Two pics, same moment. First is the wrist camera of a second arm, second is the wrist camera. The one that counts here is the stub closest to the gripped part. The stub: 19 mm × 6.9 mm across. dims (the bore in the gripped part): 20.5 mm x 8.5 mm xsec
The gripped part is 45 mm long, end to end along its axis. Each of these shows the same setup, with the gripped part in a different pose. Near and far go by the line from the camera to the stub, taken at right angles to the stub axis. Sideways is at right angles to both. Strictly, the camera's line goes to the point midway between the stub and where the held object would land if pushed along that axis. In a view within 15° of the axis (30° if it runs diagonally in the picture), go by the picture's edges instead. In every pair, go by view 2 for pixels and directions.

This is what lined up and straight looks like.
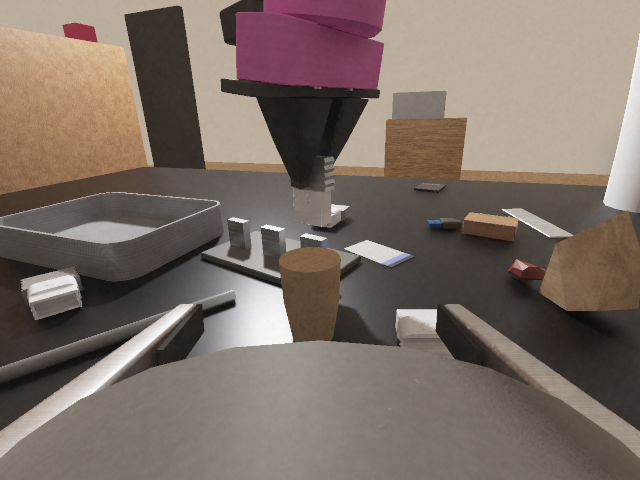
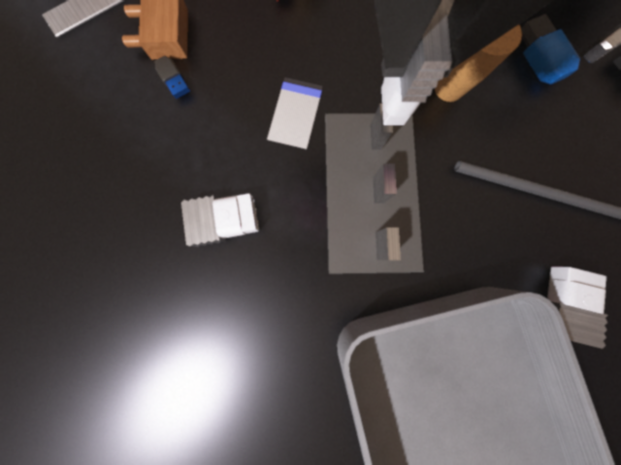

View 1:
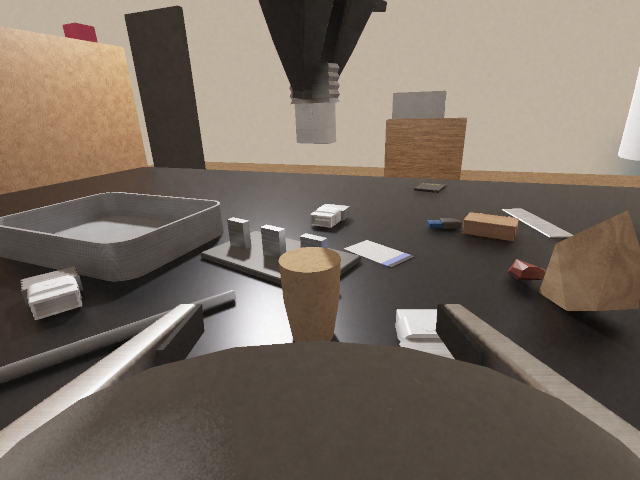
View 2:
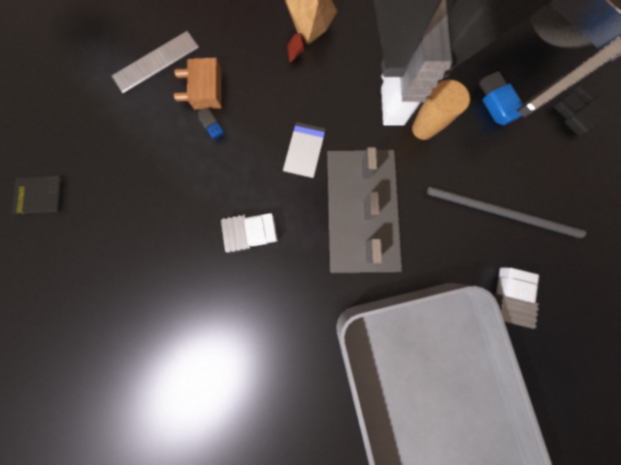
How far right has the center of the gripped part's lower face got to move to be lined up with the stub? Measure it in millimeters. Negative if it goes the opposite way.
4.8

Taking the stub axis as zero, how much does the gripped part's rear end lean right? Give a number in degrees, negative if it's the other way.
0.9

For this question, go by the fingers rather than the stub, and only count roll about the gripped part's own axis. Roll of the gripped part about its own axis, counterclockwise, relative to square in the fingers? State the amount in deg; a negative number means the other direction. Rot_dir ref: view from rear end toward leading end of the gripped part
0.0
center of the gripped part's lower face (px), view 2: (392, 105)
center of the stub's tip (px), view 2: (372, 158)
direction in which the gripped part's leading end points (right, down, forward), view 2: [-0.01, 0.12, 0.99]
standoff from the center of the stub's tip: 64.7 mm

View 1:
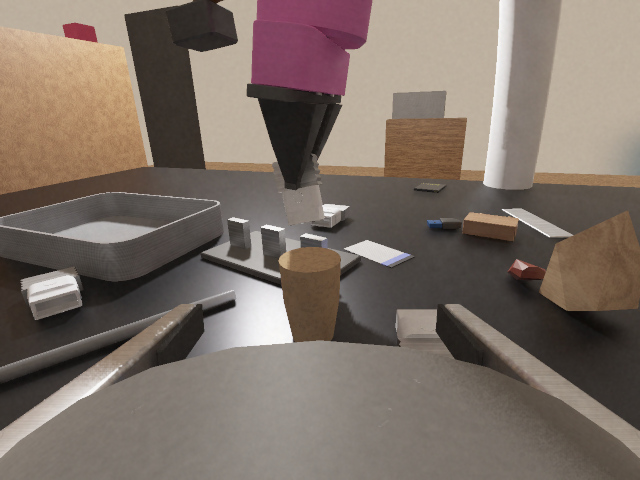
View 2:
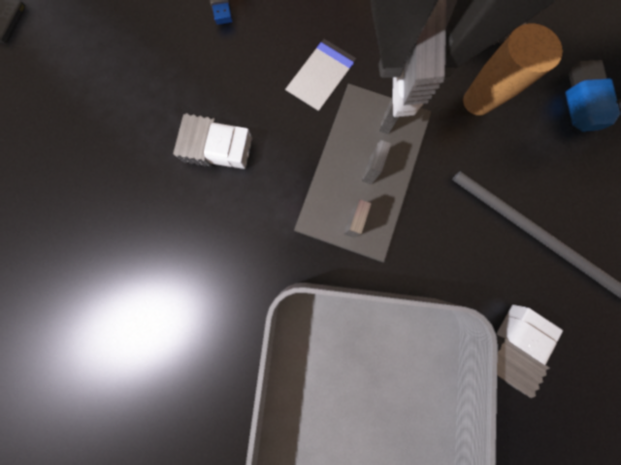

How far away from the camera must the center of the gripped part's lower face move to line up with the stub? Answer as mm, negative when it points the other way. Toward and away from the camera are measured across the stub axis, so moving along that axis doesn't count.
5.1

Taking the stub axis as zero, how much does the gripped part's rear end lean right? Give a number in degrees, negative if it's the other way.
-2.6

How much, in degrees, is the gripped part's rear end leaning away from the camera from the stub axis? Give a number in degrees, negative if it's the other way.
-16.7

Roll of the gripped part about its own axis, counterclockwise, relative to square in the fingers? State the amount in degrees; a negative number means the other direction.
1.2
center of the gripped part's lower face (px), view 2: (404, 94)
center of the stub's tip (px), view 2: (399, 98)
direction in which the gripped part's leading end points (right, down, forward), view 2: [0.17, -0.11, 0.98]
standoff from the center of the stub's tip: 10.4 mm
